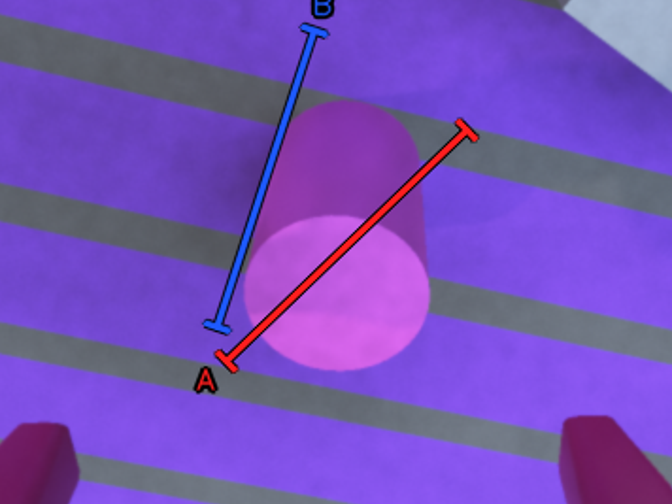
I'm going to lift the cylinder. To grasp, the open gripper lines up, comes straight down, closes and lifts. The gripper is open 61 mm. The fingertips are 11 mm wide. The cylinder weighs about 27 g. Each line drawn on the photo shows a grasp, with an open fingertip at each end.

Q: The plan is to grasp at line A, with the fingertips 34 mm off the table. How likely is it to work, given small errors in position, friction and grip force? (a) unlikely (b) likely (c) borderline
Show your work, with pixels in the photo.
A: Open fingertips: [226, 361] and [466, 130]
Way in: clear.
The fingers overlap it by 12 mm from their tips.
Width at the pads: 28 mm
Once gripped, the pads press on it head-on.
Weight: about 27 g
Center of mass: [342, 226], 1 mm horizontally from the middle of where it's gripped
The pads can hold that.
Answer: b
